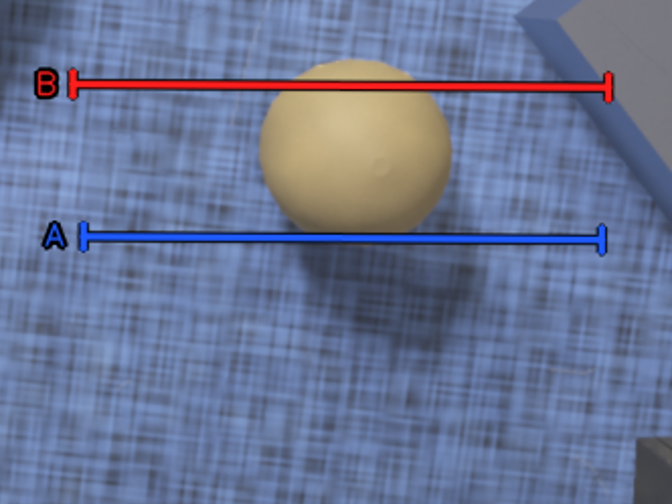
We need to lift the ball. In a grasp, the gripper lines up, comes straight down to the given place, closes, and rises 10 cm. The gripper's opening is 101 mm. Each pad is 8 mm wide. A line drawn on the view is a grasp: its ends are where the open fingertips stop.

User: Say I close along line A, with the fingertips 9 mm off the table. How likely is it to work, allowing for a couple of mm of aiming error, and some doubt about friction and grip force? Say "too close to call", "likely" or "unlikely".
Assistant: unlikely
